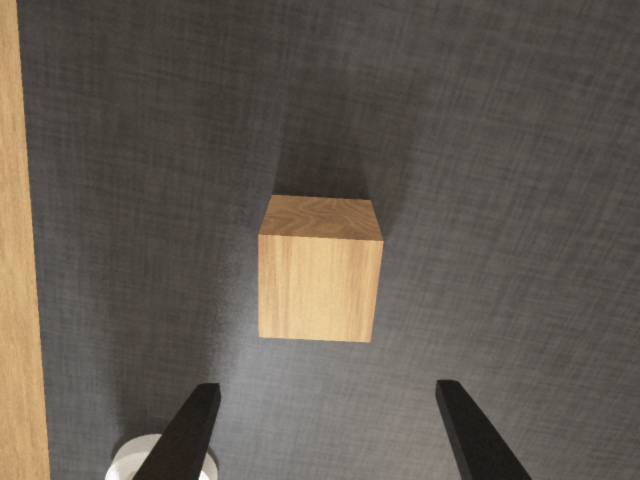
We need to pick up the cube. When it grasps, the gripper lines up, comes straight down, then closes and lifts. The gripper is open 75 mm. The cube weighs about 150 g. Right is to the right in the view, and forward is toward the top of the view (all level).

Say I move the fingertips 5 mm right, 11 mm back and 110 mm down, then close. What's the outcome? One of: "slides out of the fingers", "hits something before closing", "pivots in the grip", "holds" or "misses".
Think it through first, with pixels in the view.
Open fingertips: [271, 269] and [397, 267]
Their height above the table: 33 mm
Way in: a finger hits the cube at [265, 300].
Answer: hits something before closing

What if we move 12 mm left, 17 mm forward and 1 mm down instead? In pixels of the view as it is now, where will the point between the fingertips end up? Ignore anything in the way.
[292, 347]

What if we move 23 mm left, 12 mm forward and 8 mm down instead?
[263, 346]

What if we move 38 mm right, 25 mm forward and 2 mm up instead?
[448, 334]

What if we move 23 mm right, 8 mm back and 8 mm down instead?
[389, 387]

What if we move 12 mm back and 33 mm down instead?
[326, 355]

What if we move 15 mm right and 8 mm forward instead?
[372, 369]

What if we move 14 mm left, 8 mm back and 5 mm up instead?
[286, 416]
